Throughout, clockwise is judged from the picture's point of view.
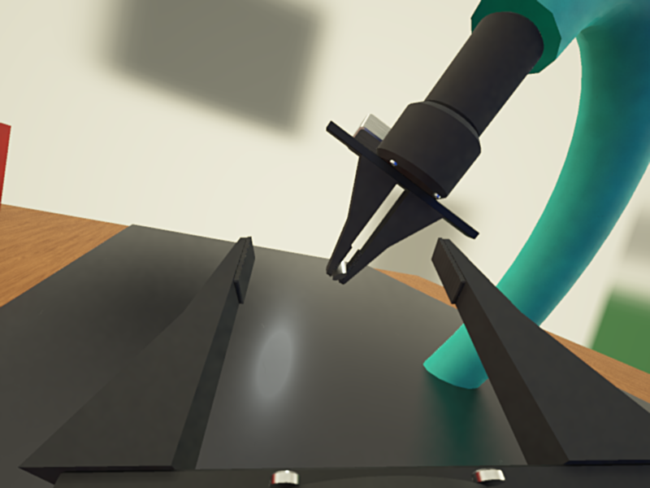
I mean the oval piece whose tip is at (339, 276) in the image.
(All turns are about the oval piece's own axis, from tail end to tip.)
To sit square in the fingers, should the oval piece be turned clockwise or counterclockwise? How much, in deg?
counterclockwise, 31°
